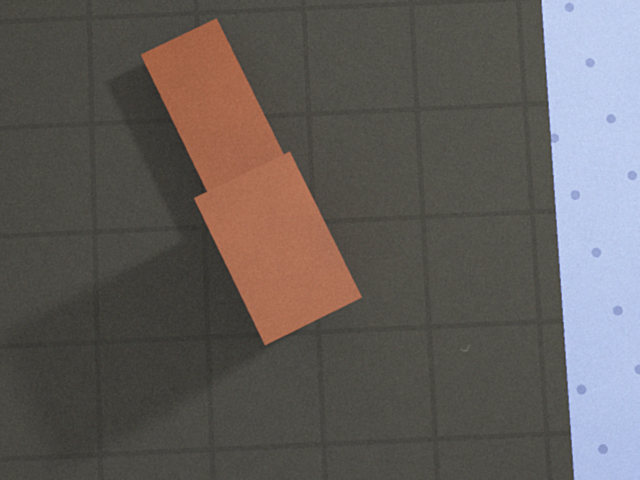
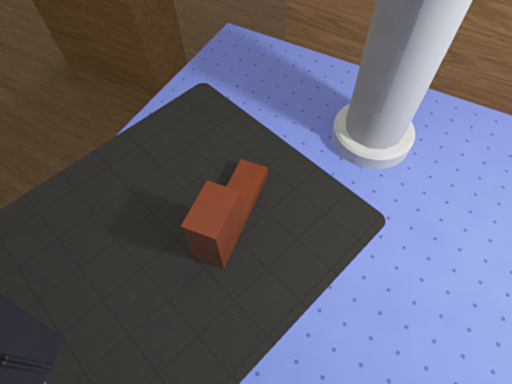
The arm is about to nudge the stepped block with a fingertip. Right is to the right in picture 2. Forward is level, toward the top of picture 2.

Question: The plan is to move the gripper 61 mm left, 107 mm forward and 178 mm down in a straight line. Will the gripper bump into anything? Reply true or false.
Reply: false
